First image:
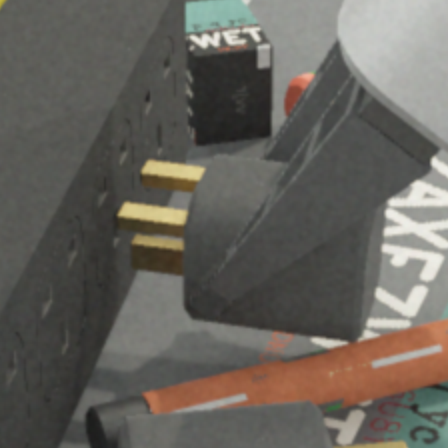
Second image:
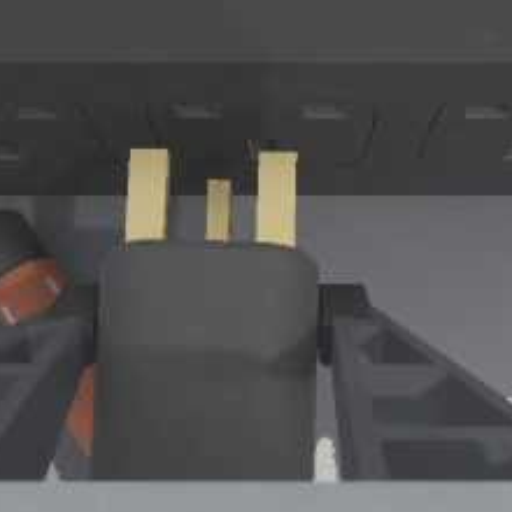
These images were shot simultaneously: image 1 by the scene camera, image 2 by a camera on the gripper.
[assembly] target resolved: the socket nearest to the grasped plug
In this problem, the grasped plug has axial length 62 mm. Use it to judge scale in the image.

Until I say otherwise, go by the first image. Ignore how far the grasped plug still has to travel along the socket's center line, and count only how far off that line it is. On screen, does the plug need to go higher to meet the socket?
Yes

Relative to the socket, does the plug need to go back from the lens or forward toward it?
Back from the lens, 6 mm.

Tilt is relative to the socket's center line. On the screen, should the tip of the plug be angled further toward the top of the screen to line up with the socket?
No

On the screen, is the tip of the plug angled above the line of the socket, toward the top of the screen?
Yes
